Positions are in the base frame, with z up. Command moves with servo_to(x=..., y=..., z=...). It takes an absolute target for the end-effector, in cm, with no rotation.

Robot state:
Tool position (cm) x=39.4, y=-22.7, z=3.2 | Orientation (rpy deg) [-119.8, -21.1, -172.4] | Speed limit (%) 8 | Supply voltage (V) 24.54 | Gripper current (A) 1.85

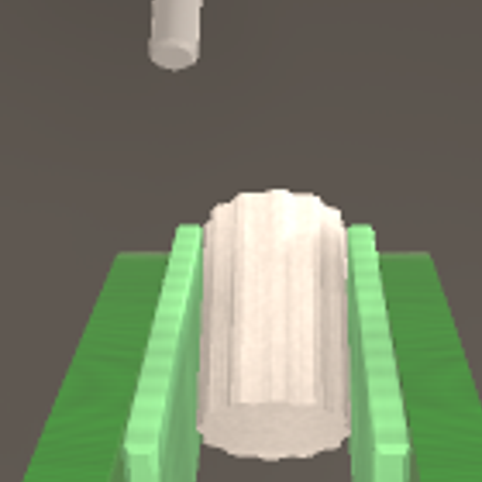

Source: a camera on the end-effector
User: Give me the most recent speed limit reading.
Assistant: 8%
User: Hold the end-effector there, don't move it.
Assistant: servo_to(x=39.4, y=-22.7, z=3.2)
